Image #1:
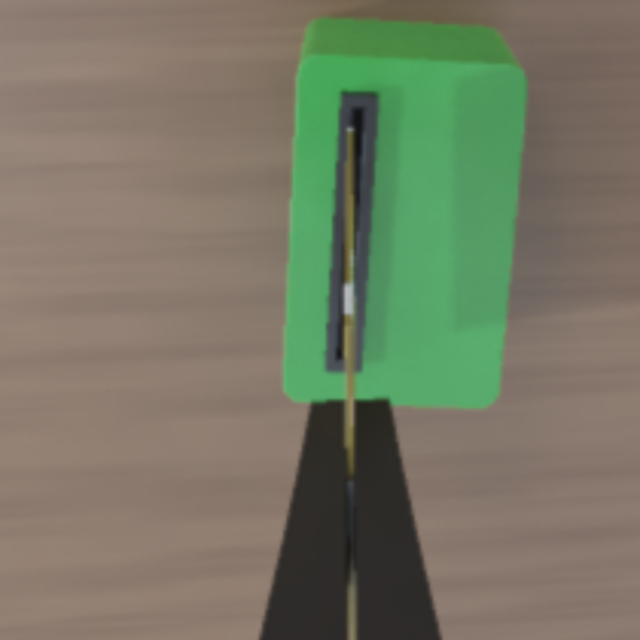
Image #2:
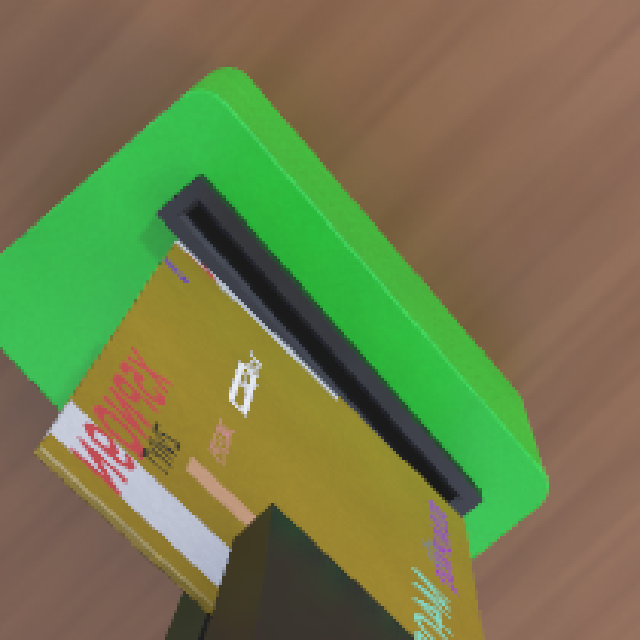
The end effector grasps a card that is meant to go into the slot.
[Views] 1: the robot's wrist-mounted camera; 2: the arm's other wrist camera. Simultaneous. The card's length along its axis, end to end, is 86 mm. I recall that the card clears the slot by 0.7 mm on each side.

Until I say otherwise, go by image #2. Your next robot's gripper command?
Roll the card 4° clockwise, as seen from its back end. Then push it straight in.
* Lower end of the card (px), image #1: [351, 259]
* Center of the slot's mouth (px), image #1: [351, 238]
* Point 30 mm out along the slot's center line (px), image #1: [351, 299]
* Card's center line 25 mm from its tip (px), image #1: [351, 314]
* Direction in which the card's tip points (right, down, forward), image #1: [-0.06, -0.22, 0.97]
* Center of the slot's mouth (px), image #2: [324, 361]
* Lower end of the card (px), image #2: [322, 385]
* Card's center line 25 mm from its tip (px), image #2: [316, 443]
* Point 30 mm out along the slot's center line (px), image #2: [316, 425]
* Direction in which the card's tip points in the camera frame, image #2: [-0.02, -0.27, 0.96]
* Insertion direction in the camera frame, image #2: [-0.02, -0.27, 0.96]
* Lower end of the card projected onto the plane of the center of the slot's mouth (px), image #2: [325, 362]
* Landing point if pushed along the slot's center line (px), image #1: [351, 237]
